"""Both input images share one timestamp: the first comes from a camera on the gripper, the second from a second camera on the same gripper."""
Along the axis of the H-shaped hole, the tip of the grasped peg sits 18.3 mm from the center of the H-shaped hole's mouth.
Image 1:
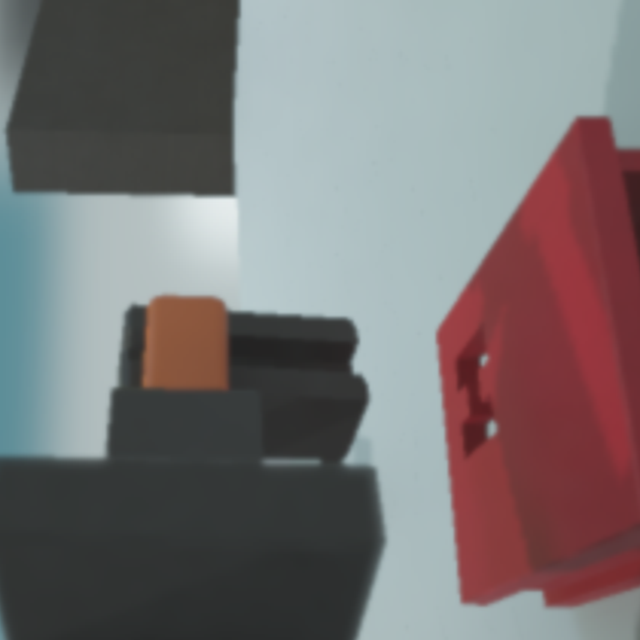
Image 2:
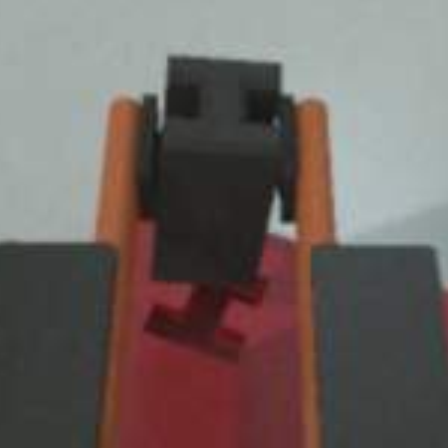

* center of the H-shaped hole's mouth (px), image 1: (473, 393)
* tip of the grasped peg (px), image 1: (353, 390)
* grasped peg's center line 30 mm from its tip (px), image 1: (157, 379)
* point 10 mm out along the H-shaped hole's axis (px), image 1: (408, 391)
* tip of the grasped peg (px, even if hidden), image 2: (203, 242)
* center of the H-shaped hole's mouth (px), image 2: (206, 305)
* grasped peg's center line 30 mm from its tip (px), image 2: (220, 125)
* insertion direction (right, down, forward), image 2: [0.02, 0.73, 0.69]
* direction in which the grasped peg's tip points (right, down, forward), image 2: [-0.09, 0.69, 0.72]
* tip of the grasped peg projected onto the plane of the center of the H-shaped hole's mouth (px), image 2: (206, 305)
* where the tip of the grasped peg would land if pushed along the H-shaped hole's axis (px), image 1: (473, 394)
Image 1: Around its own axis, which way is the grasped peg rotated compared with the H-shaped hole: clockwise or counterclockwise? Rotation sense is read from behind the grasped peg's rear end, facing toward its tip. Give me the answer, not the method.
counterclockwise
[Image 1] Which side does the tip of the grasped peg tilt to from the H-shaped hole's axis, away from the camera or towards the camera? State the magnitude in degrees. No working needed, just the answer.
away, 6°
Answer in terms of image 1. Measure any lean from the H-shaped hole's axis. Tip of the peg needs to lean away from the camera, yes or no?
No
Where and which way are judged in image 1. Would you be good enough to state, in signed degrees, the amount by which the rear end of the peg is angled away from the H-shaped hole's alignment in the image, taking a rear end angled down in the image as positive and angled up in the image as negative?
-2°
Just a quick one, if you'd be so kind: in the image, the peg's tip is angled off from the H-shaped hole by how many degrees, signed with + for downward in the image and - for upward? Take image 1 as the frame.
+2°
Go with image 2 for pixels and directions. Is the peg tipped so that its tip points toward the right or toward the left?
Its tip points toward the left.
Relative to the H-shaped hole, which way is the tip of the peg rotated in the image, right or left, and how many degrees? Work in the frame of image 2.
Left, 6 degrees
